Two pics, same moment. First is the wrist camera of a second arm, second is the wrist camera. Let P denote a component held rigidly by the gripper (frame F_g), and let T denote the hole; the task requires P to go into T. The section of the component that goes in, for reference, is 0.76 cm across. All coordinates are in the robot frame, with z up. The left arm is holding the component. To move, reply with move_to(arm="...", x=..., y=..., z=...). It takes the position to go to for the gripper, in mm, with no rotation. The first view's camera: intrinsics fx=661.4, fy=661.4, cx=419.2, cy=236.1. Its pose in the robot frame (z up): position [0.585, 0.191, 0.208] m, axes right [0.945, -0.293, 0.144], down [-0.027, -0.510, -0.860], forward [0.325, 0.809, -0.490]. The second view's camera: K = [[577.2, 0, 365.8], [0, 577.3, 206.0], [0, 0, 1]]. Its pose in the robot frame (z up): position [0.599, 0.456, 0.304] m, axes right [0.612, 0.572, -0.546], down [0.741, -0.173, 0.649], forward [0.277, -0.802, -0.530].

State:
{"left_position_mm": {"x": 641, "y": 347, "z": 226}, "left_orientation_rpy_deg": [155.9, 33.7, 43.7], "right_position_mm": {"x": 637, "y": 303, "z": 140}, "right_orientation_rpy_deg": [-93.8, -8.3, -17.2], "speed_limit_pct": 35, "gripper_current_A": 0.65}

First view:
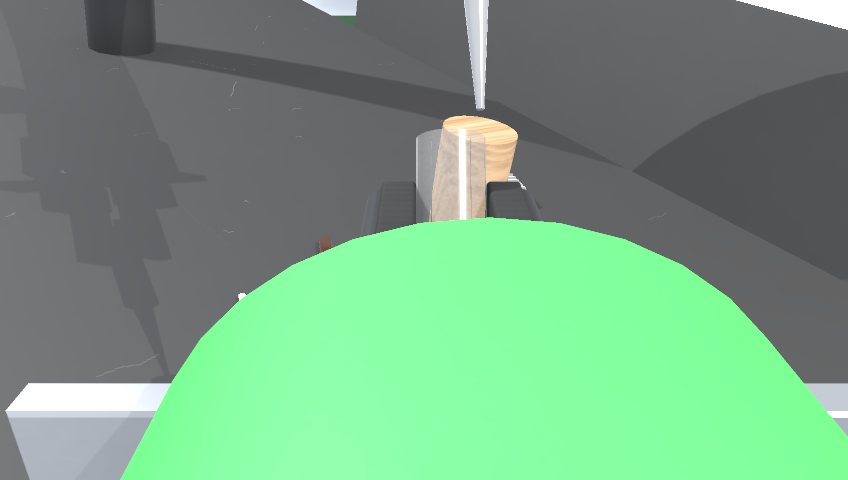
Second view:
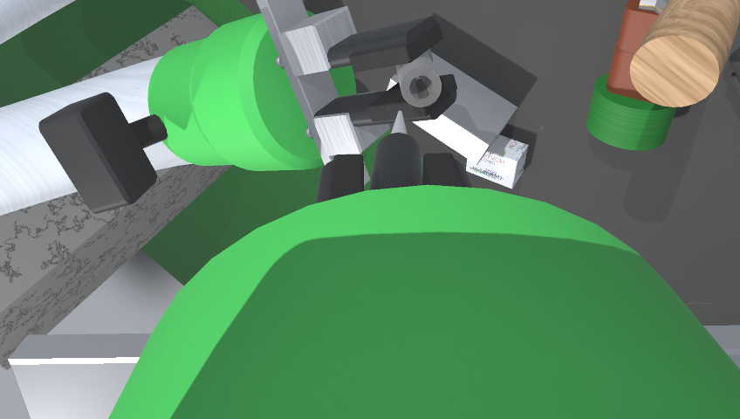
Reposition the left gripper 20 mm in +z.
move_to(arm="left", x=641, y=347, z=246)
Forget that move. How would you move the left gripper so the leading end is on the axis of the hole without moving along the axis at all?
move_to(arm="left", x=639, y=355, z=219)
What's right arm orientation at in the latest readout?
[-93.8, -8.3, -17.2]
